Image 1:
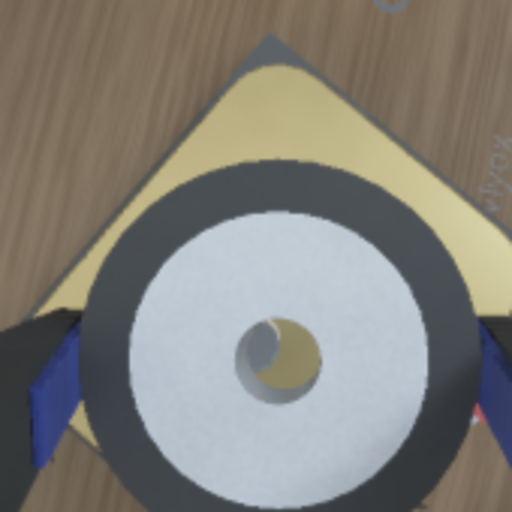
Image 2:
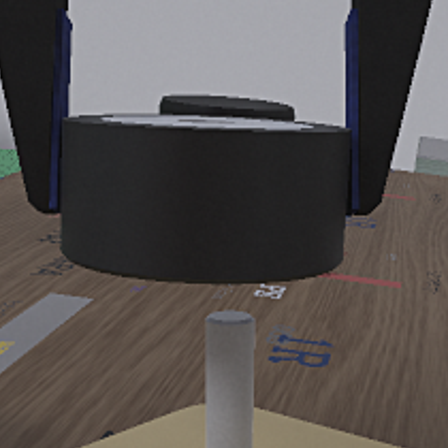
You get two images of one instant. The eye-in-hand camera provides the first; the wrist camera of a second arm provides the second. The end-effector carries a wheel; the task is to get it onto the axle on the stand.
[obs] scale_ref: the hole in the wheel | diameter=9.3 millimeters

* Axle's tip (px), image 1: (251, 345)
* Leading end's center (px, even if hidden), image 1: (284, 352)
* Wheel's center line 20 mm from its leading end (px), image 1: (278, 361)
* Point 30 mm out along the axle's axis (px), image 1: (243, 357)
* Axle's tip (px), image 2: (230, 315)
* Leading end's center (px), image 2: (201, 255)
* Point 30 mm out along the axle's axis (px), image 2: (231, 121)
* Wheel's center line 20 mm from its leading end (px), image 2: (206, 125)
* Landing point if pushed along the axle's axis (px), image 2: (201, 315)
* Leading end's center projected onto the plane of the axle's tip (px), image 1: (284, 348)
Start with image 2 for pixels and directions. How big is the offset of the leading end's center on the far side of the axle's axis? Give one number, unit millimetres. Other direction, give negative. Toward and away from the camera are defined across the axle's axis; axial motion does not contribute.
0.5
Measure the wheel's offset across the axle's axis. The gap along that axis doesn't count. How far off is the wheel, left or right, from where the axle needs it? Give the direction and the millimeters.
4.4 mm left
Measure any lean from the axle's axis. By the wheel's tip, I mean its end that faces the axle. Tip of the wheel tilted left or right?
Left
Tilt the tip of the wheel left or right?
Right
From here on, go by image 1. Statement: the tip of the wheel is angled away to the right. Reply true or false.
true
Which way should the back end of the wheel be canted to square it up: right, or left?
It should be canted right.
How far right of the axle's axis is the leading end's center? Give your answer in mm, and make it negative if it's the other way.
4.4
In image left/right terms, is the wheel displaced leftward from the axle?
No
